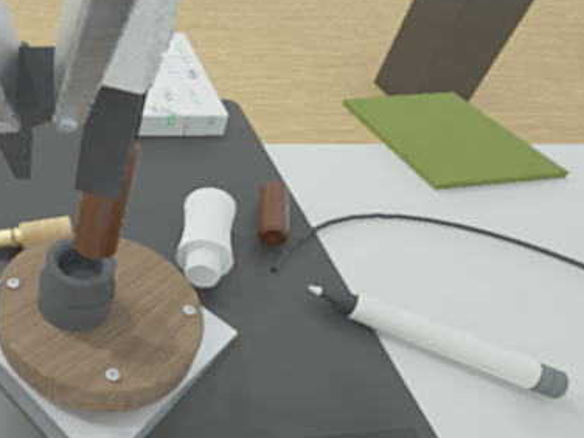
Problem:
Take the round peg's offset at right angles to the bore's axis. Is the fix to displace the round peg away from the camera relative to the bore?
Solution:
Yes

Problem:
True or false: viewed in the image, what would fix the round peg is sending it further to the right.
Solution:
False

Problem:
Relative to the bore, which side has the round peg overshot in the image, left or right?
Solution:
Right
